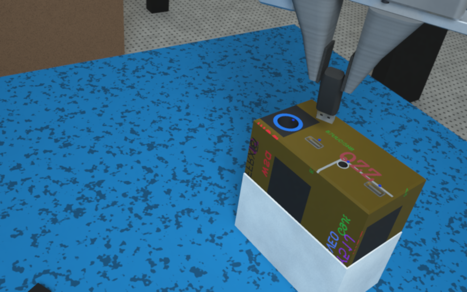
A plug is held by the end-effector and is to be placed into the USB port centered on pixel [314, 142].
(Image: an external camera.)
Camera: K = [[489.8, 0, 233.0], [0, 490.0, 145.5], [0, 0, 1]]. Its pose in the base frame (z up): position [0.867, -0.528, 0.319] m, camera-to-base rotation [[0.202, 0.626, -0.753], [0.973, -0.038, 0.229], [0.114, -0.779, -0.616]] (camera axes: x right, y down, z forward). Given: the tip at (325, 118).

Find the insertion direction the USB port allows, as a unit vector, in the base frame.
[0.00, 0.00, -1.00]
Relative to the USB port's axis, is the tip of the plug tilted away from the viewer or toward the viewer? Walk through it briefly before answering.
If it were straight, the plug would be seen about 57° from end-on
It's seen about 37° from end-on
Its top leans 57 - 37 = 20° toward the viewer, so its tip points away from the viewer
Answer: Away
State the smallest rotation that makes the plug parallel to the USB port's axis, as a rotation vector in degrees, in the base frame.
[-12, -16, 0]
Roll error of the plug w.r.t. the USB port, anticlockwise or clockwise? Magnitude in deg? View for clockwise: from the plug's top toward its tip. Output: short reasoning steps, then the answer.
Across its tip, its midline runs from (317, 115) to (333, 121)
Matched to the USB port, that would run from (319, 113) to (331, 124)
So it's rolled about 24° anticlockwise
Answer: Anticlockwise, 24 degrees
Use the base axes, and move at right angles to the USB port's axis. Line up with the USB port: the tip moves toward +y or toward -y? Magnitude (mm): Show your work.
Move to the right ≈ -3.0 mm, along [0.48, 0.88, 0.00]
Move away from the viewer ≈ -9.3 mm, along [-0.88, 0.48, 0.00]
y: -3.0 × 0.88 + -9.3 × 0.48 = -7.1 mm
Answer: -y, 7.1 mm
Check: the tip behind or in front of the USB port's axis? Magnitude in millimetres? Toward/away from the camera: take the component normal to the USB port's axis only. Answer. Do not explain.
Behind, 9.3 mm
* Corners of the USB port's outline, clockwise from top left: (305, 138), (310, 136), (322, 146), (318, 148)
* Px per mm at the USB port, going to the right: 1.4
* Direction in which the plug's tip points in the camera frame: [0.04, 0.55, 0.84]
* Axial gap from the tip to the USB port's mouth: 15.4 mm
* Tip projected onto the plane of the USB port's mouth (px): (320, 136)
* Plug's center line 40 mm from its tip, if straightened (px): (339, 68)
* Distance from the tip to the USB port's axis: 9.8 mm
